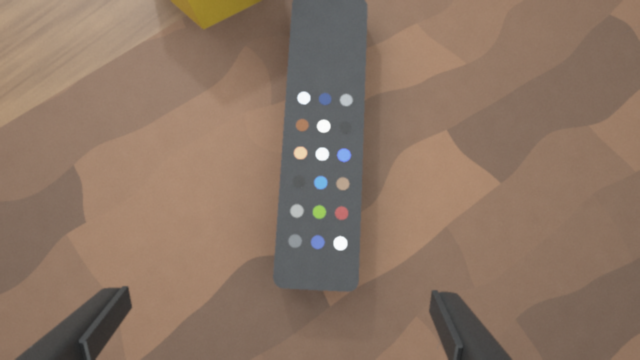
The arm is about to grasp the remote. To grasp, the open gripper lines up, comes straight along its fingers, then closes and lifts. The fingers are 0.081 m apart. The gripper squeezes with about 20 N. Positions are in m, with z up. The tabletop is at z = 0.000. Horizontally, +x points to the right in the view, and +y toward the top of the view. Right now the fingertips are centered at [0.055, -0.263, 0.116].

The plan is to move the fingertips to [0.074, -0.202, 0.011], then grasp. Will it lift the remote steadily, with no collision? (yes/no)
yes

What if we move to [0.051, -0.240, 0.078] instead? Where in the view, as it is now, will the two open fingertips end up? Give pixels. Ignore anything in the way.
[172, 219] and [386, 222]

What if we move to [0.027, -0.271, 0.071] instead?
[111, 302] and [323, 305]
